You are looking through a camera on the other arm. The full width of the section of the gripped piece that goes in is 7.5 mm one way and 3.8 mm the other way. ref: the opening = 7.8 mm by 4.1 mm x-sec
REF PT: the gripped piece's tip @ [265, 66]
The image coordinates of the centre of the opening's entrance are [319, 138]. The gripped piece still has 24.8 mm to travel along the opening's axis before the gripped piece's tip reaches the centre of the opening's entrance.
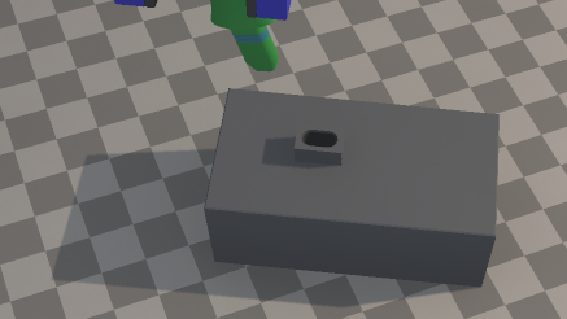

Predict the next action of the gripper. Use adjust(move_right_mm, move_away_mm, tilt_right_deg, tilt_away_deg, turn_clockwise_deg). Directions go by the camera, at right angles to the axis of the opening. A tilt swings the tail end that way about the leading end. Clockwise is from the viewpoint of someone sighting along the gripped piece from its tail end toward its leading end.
adjust(11.0, 1.4, 15, -3, -10)

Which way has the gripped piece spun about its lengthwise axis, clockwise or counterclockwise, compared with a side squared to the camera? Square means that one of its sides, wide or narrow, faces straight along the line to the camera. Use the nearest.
Clockwise

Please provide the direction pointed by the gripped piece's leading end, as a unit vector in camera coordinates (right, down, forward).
[0.22, 0.46, 0.86]

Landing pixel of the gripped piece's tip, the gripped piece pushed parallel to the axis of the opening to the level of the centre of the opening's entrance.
[272, 144]

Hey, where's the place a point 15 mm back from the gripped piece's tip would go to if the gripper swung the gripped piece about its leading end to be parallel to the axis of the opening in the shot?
[261, 10]
